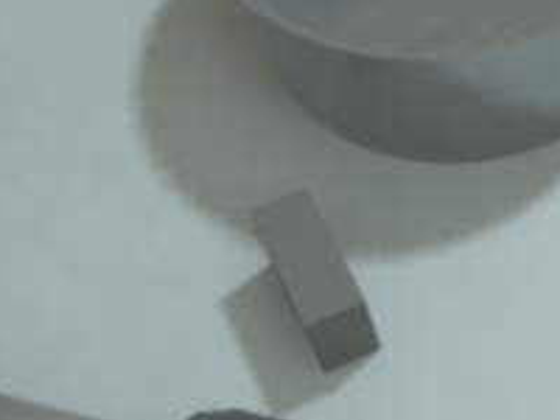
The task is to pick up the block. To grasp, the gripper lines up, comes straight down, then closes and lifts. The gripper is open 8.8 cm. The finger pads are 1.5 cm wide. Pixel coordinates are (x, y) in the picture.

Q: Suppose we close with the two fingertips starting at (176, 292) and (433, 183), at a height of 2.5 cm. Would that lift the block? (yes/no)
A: yes
